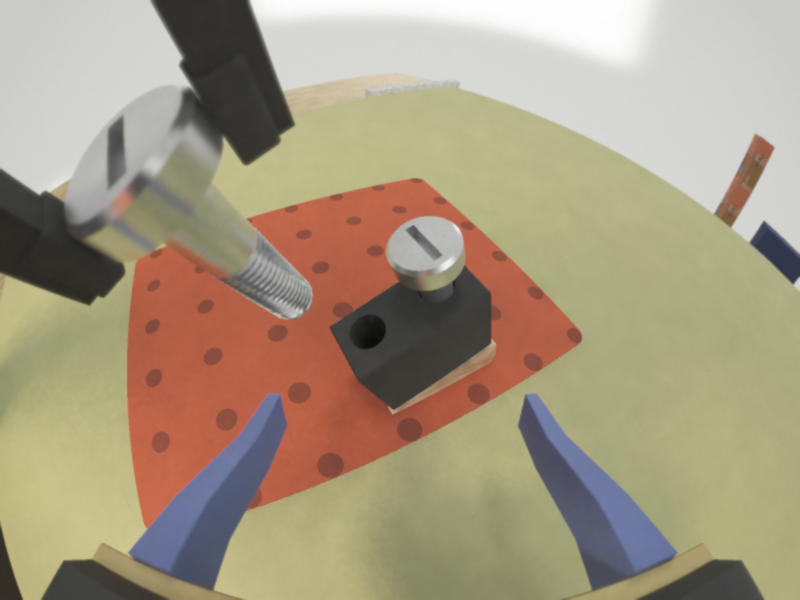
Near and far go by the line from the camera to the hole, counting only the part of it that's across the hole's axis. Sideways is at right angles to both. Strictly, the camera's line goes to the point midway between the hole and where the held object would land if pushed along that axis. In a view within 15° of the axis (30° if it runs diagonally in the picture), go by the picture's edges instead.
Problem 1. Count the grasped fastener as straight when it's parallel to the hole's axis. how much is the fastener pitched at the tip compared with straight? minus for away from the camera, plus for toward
-16°
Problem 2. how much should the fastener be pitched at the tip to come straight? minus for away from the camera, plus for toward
+16°
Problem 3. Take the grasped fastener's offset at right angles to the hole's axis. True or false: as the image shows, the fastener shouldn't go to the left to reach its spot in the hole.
True
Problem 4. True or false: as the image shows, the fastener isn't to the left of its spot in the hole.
False
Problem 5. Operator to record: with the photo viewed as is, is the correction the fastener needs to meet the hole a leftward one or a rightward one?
Rightward
